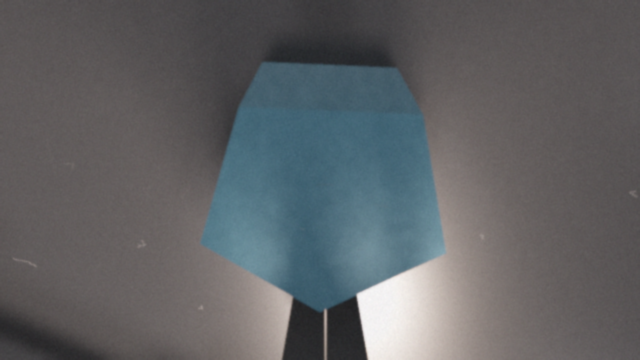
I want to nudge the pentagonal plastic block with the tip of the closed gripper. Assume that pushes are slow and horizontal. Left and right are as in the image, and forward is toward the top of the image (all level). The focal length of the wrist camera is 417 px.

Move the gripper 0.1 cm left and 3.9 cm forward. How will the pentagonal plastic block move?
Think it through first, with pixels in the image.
The push goes from [325, 321] to [322, 215].
In the image, it goes mostly up.
The center of mass is at [325, 177]. Projected to the push's height, it's at [325, 163].
The push's line passes through the center of mass.
Pushing up, through the center of mass, slides it with almost no turn.
Answer: It slides along with almost no turn.

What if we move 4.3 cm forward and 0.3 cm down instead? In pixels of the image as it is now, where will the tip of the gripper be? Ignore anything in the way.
[326, 196]
